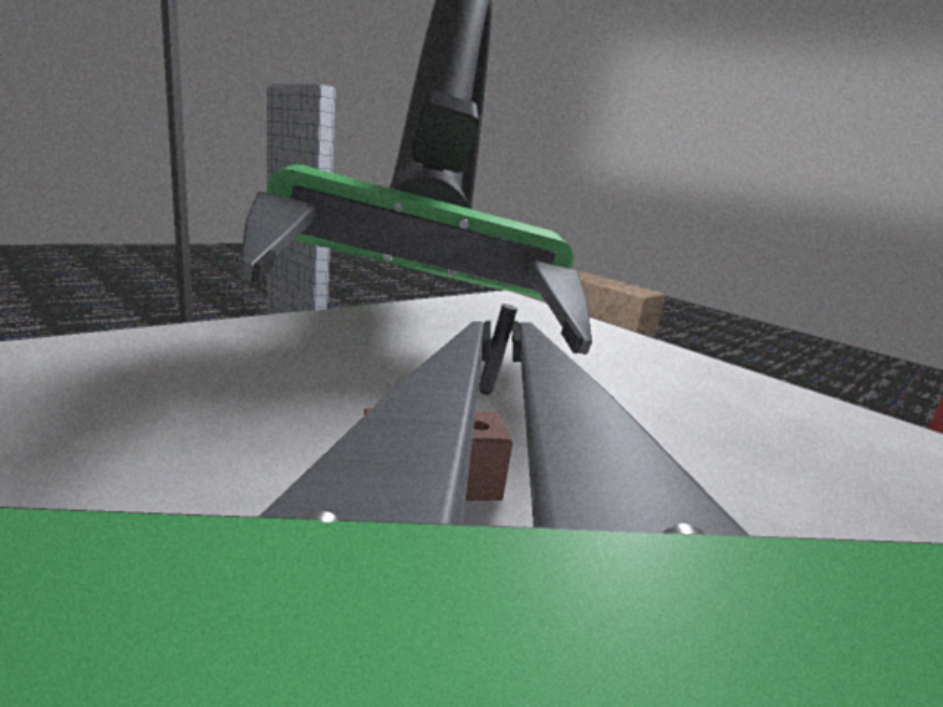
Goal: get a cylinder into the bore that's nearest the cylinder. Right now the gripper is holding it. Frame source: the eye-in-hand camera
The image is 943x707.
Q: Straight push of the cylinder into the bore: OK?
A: No. Swing the cylinder's tail end 7.1 deg left, pivoting on its bottom. Shift the cylinder 1.1 mm to the far side. Then guide it straight in.
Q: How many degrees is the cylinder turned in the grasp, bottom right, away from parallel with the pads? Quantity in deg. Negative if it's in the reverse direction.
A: -14.4
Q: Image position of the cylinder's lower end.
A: (484, 394)
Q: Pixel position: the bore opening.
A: (479, 425)
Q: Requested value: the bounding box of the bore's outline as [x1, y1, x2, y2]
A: [471, 421, 488, 429]
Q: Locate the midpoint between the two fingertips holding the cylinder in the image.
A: (501, 329)
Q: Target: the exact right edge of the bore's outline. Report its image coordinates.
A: (488, 426)
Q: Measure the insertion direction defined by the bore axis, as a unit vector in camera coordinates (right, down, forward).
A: [-0.13, 0.93, 0.33]
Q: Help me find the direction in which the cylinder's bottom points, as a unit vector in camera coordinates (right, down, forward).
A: [-0.25, 0.91, 0.33]
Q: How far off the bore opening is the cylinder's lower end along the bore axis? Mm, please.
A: 10.9 mm
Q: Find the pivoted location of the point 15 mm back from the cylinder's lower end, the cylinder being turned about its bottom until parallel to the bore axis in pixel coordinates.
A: (491, 346)
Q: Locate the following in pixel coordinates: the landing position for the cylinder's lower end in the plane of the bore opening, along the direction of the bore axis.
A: (479, 427)
